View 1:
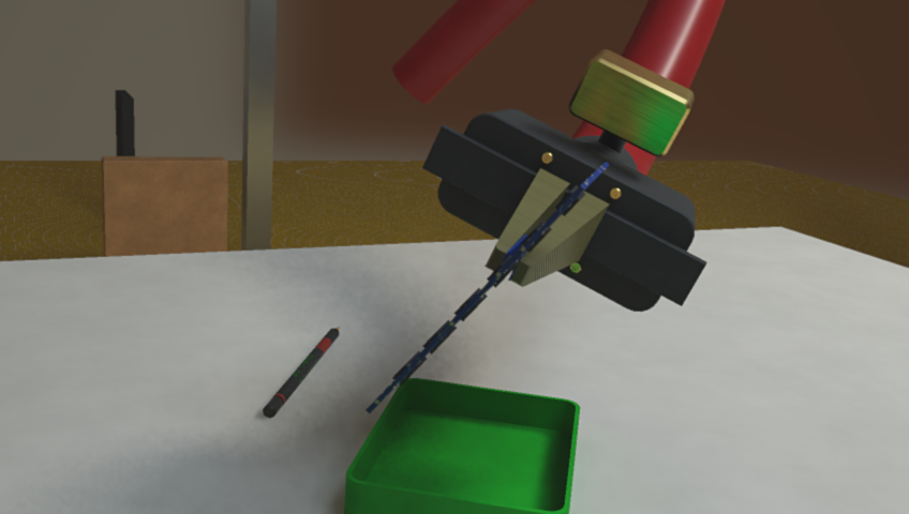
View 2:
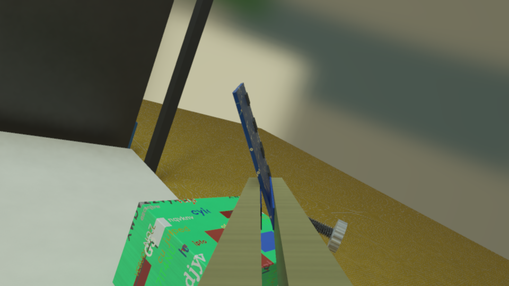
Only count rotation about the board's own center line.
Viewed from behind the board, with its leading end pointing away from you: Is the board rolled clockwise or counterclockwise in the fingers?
Counterclockwise
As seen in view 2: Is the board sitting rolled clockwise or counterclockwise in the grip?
Counterclockwise
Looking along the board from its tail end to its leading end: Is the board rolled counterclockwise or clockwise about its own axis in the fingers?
Counterclockwise
